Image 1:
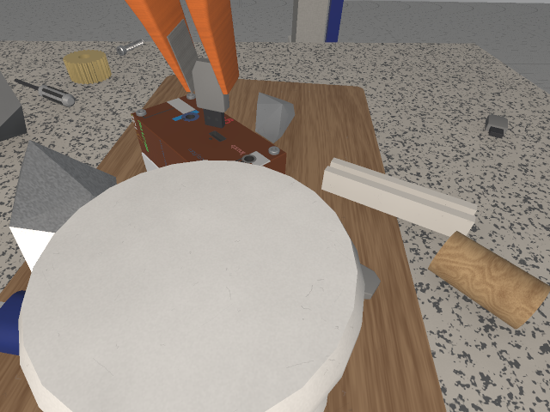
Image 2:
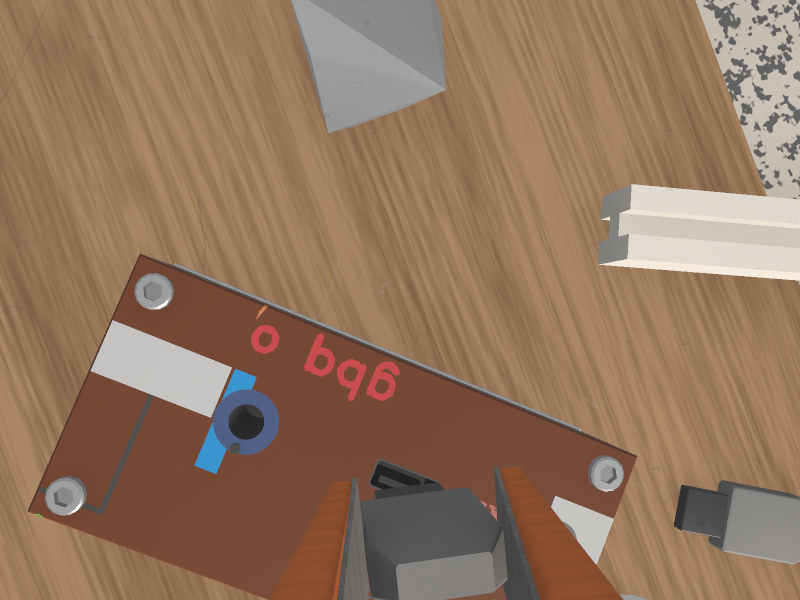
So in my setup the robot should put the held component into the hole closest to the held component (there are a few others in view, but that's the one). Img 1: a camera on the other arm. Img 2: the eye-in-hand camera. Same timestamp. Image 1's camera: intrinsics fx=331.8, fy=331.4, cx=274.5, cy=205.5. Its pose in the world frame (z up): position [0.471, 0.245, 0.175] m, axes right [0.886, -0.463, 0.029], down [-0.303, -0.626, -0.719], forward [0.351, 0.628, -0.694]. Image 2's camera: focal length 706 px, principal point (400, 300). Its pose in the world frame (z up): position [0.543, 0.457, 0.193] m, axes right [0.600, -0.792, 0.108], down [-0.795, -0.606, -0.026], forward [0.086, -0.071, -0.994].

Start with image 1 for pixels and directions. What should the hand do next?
Twist the held component 28° clockwise, as seen from its rear end. Shift the held component 1 mm right. Then slide it straight in.
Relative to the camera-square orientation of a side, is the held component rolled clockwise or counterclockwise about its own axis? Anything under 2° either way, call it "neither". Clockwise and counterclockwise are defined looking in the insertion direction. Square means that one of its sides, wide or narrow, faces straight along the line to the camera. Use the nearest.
clockwise
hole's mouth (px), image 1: (217, 136)
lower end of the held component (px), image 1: (215, 125)
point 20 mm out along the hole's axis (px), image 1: (214, 107)
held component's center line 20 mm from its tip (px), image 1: (212, 94)
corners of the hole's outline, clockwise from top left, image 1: (208, 133), (215, 130), (226, 138), (219, 141)
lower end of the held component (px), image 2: (408, 498)
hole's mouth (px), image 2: (404, 483)
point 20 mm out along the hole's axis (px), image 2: (418, 511)
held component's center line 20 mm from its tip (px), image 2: (423, 531)
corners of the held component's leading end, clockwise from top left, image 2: (373, 490), (439, 481), (442, 506), (376, 515)
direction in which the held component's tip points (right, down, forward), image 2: [-0.11, 0.03, 0.99]
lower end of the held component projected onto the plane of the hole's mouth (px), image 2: (402, 487)
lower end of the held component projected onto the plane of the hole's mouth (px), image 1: (216, 136)
